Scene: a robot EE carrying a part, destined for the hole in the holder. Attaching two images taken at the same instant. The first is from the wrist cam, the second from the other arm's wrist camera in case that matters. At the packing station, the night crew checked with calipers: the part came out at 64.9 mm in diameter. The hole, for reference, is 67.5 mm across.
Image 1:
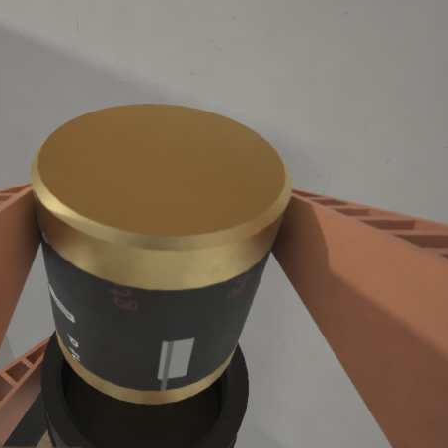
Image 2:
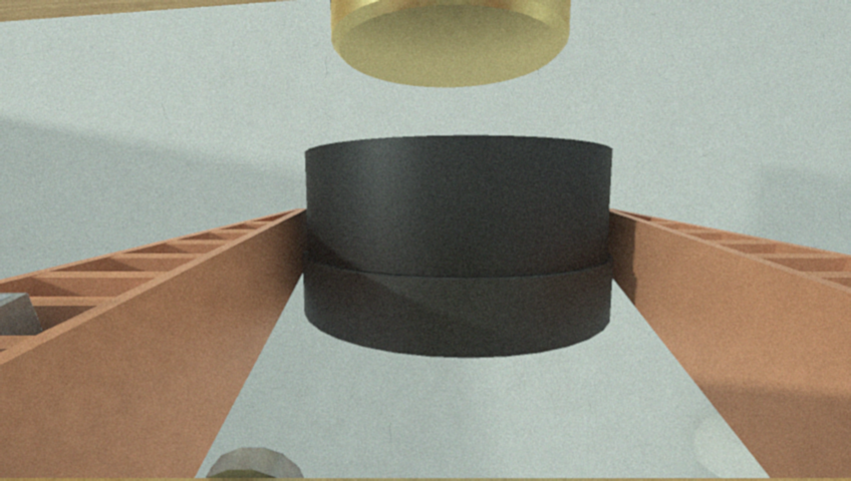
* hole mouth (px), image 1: (144, 363)
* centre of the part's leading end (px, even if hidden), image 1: (146, 316)
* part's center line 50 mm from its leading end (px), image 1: (155, 210)
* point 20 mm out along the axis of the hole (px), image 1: (146, 335)
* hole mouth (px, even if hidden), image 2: (454, 157)
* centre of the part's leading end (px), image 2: (448, 57)
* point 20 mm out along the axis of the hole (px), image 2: (455, 85)
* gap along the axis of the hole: 28.1 mm
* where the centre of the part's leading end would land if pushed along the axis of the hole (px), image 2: (447, 157)
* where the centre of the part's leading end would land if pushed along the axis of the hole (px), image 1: (143, 357)
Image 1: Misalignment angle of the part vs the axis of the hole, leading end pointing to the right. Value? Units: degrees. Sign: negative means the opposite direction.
0
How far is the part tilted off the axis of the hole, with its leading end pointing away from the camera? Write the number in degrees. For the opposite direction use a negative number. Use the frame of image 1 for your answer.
0
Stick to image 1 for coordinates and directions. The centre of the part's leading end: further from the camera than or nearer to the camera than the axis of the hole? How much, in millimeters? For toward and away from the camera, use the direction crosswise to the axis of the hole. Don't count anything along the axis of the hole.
further, 2.6 mm
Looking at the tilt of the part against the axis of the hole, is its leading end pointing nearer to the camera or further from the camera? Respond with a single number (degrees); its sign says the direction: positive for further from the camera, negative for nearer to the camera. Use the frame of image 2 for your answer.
-1
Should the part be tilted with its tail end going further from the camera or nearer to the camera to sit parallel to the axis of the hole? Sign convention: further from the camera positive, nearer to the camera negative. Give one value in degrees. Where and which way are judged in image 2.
-1
